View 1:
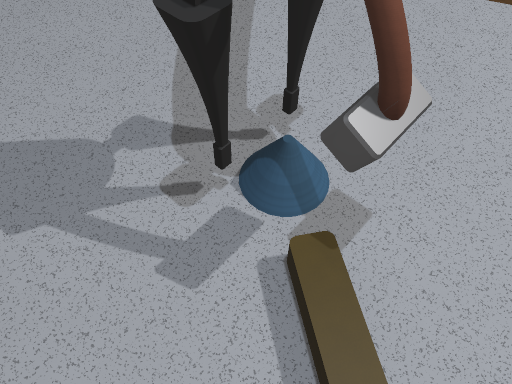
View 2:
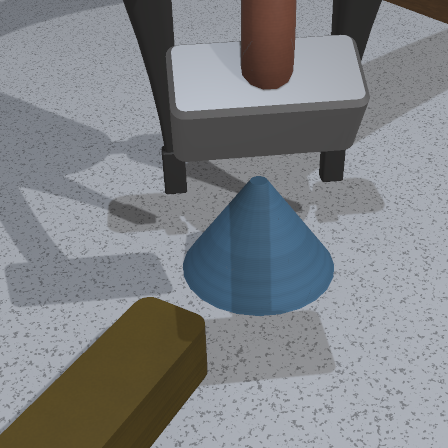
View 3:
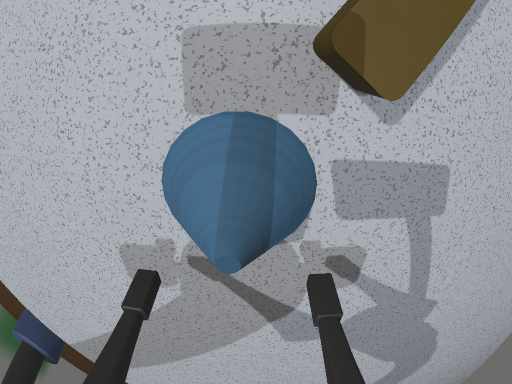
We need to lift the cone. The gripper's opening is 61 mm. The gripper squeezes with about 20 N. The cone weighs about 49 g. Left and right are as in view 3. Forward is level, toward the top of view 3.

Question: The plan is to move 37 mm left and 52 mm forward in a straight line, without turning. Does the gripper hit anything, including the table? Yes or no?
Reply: Yes
